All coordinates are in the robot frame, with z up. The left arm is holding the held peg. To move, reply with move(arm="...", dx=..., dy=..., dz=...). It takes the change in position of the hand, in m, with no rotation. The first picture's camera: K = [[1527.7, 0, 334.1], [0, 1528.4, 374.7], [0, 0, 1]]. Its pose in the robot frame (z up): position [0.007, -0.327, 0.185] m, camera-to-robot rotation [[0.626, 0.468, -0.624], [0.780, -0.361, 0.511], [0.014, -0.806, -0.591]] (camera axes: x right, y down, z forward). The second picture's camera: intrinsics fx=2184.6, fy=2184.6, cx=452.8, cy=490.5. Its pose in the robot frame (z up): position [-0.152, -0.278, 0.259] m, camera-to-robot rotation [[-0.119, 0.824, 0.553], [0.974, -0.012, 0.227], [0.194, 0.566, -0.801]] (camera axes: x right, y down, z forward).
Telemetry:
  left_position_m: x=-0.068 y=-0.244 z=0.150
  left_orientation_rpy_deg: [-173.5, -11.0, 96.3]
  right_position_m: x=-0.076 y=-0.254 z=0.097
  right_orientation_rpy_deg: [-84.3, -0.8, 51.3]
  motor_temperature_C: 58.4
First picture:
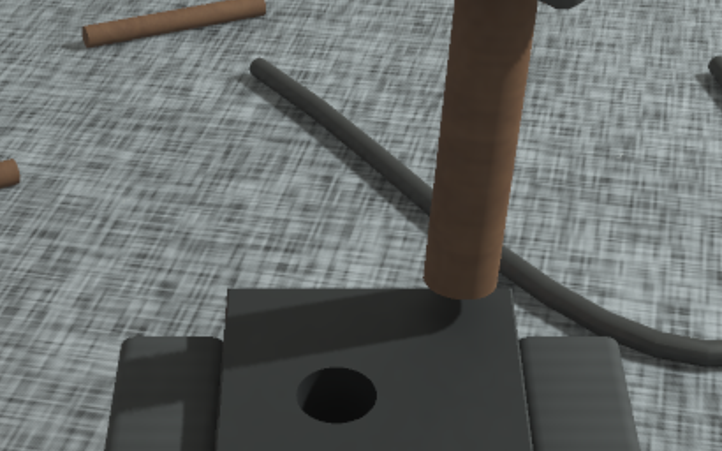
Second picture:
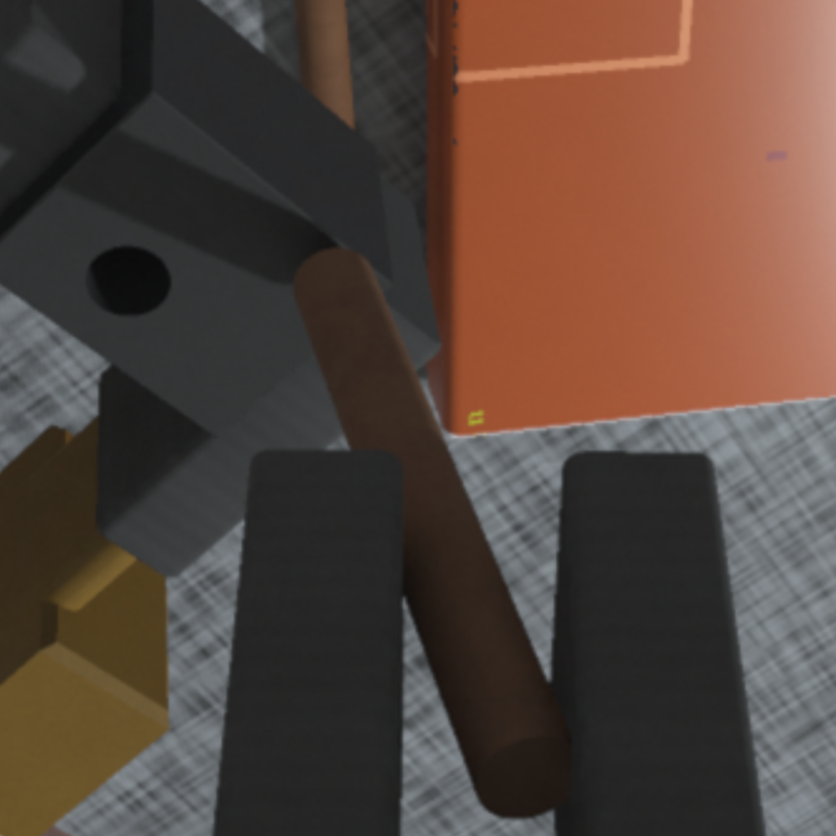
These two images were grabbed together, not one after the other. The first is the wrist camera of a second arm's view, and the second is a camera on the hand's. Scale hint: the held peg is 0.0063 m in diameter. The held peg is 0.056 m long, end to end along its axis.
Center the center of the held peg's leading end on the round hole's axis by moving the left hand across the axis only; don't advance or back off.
move(arm="left", dx=0.002, dy=-0.015, dz=-0.002)
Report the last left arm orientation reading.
[-173.5, -11.0, 96.3]
